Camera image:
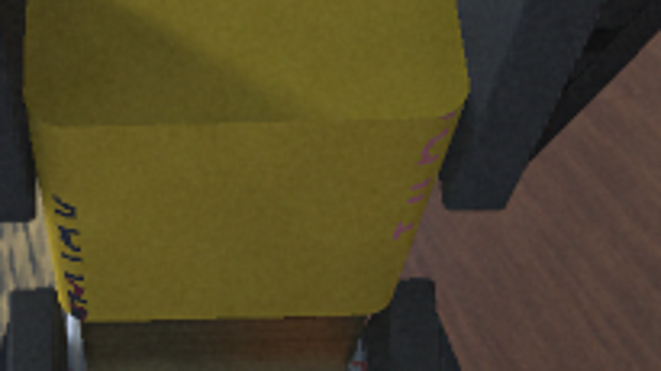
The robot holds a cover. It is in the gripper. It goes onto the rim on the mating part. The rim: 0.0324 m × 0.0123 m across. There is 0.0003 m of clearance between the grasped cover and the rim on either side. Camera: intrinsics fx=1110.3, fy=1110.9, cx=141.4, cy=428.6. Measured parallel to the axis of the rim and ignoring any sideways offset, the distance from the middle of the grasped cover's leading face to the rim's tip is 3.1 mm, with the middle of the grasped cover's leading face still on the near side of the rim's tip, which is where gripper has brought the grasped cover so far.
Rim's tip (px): [222, 270]
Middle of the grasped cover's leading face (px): [223, 255]
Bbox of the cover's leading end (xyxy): [57, 190, 397, 323]
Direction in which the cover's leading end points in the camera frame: [0.02, 0.40, 0.92]
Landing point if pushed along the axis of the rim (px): [222, 270]
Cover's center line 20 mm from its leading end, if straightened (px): [234, 138]
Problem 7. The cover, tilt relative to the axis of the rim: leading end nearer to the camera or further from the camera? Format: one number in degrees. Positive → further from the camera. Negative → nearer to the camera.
0
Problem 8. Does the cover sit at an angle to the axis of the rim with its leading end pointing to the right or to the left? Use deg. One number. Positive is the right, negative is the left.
0
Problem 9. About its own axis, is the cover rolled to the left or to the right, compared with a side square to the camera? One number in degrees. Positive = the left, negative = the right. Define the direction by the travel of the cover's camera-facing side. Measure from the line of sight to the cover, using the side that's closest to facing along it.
-7
